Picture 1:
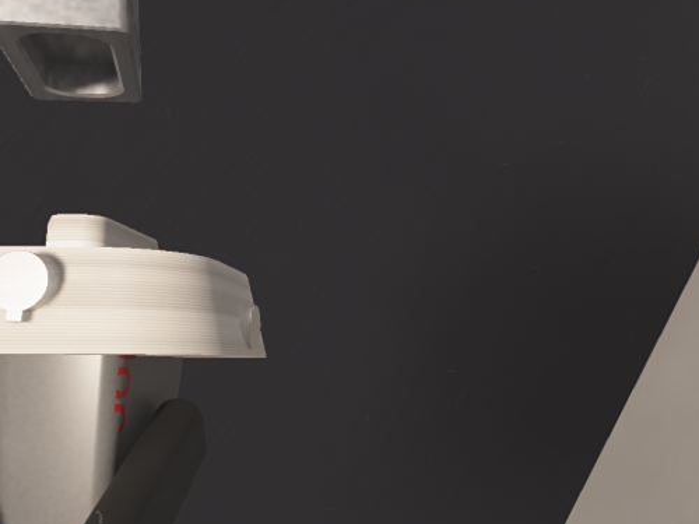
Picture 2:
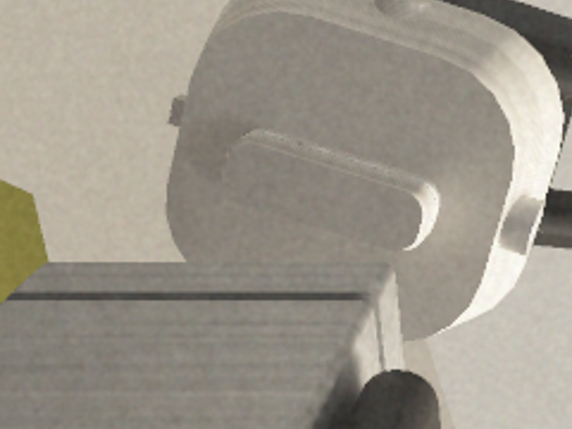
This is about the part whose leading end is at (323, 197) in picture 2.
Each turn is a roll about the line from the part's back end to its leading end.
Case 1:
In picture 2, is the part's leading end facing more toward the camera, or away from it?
toward
